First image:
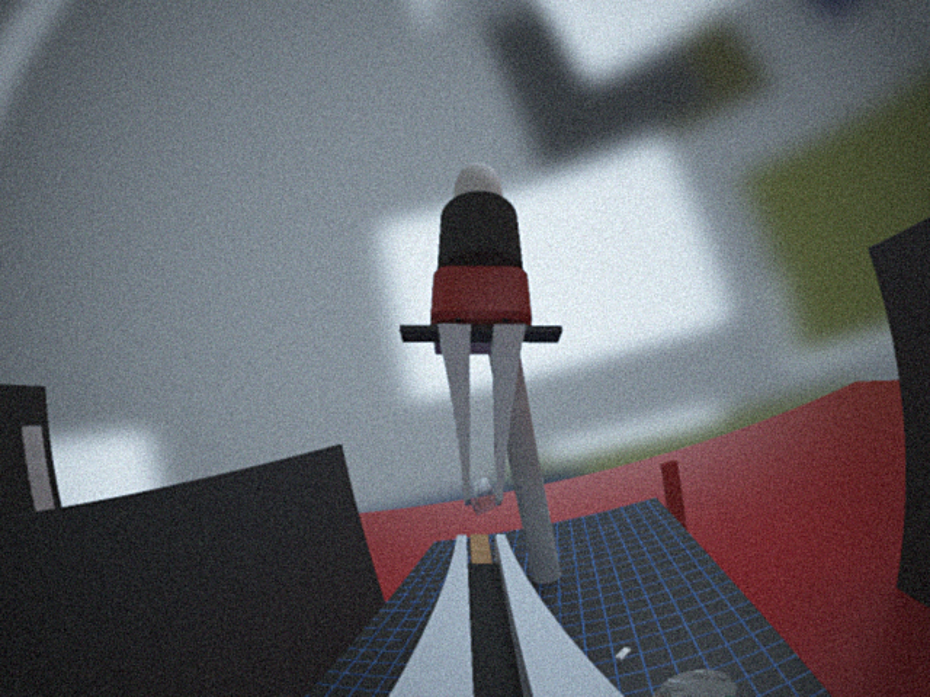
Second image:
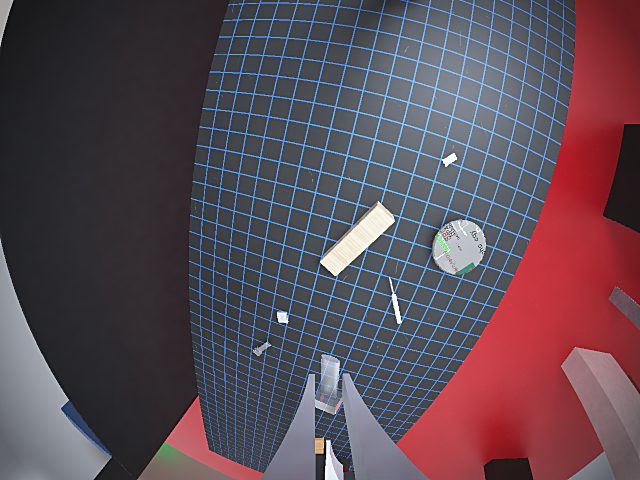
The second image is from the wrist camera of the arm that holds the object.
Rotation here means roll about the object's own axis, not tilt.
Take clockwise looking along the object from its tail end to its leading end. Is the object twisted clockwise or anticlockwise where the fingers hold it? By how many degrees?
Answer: 28° clockwise

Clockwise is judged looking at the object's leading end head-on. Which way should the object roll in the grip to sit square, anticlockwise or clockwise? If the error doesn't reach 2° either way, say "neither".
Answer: Clockwise

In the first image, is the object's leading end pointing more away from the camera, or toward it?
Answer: Toward

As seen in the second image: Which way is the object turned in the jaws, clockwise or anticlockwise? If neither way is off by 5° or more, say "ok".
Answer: Clockwise

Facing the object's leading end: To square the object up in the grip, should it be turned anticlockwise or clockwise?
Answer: Clockwise
